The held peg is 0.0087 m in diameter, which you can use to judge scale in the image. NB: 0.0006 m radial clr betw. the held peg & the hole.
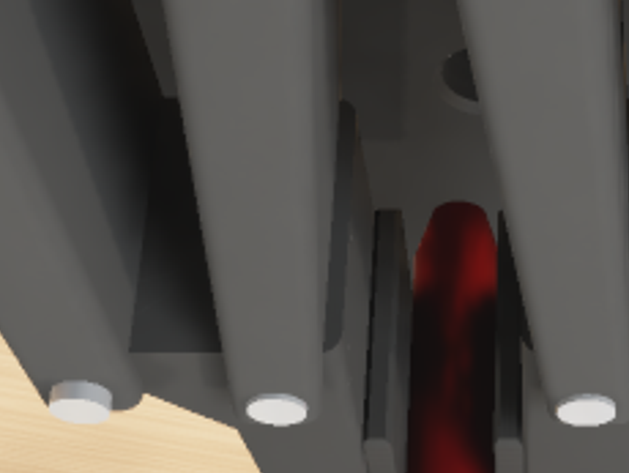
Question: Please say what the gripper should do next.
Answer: Shift the held peg 3 mm to the right and 6 mm toward the viewer. Then push it straight in.

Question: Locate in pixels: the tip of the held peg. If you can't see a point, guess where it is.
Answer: (459, 215)

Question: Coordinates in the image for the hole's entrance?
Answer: (490, 81)

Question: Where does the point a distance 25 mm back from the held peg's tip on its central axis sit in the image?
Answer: (453, 440)

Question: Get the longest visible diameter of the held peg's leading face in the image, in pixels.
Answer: 54 px

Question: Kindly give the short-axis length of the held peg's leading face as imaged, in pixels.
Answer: 29 px

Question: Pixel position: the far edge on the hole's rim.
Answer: (489, 110)

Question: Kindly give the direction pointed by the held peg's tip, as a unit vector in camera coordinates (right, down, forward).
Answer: [0.00, -0.89, 0.45]

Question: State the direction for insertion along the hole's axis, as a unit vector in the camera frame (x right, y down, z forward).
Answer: [0.00, -0.89, 0.45]

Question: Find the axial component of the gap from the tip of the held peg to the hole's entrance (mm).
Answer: 13 mm

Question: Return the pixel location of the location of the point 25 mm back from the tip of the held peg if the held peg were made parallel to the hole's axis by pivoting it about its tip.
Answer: (453, 440)

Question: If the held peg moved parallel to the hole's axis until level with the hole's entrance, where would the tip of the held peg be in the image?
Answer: (462, 113)
